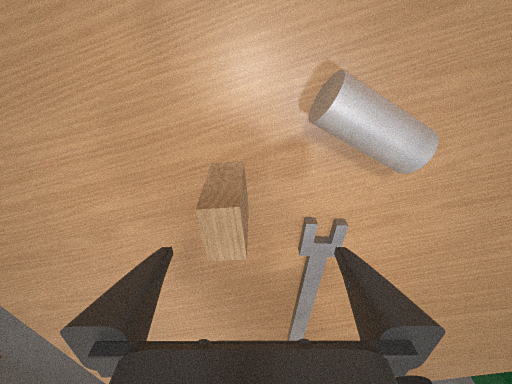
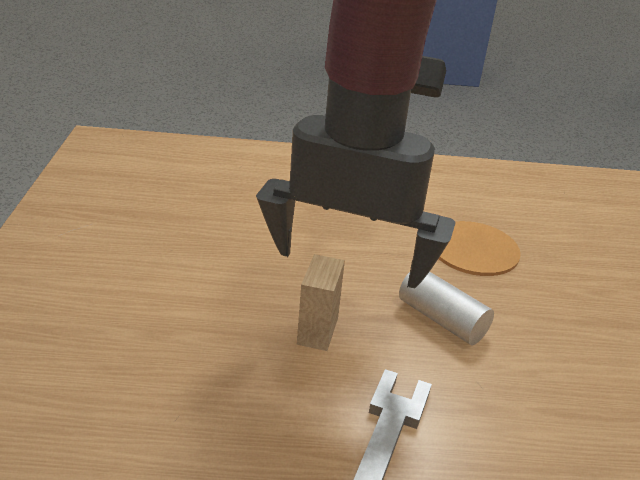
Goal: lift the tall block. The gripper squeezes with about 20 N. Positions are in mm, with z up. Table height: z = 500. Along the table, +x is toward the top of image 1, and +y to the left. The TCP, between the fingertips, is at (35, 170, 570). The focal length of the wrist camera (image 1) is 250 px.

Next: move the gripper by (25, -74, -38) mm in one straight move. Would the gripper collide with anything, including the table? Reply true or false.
true
